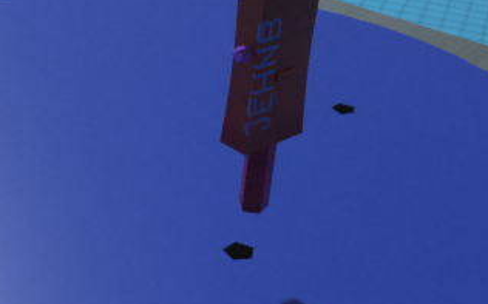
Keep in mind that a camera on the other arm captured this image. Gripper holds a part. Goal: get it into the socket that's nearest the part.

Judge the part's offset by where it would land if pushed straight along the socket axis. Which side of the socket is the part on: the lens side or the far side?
the lens side

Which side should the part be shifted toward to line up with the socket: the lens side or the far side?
the far side

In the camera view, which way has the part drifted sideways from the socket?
To the right

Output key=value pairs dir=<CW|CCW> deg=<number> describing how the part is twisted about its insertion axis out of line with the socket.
dir=CW deg=24

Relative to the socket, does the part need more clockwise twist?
No.

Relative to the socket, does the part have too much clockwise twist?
Yes.
